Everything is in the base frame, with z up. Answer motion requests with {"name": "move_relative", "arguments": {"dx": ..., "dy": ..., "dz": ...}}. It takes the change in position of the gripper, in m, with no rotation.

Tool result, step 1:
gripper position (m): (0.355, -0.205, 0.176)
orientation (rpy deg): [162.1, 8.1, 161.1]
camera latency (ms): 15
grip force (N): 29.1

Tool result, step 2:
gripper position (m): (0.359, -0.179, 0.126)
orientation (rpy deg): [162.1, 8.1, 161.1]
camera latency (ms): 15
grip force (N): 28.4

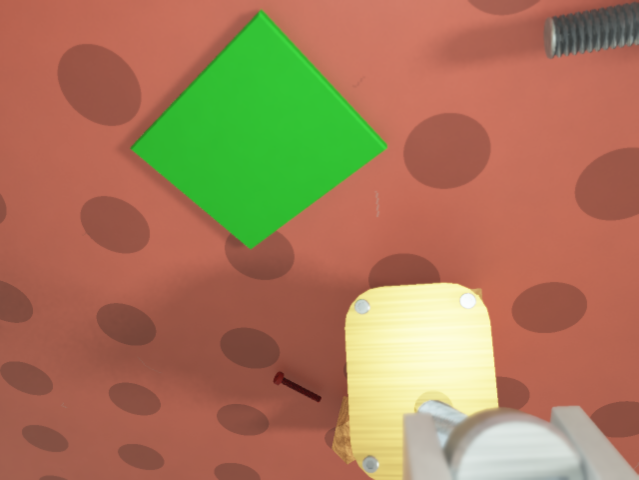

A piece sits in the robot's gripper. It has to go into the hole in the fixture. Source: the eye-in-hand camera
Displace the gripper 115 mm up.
{"name": "move_relative", "arguments": {"dx": 0.000, "dy": 0.000, "dz": 0.115}}

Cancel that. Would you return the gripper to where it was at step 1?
{"name": "move_relative", "arguments": {"dx": -0.004, "dy": -0.026, "dz": 0.050}}

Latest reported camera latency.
15 ms
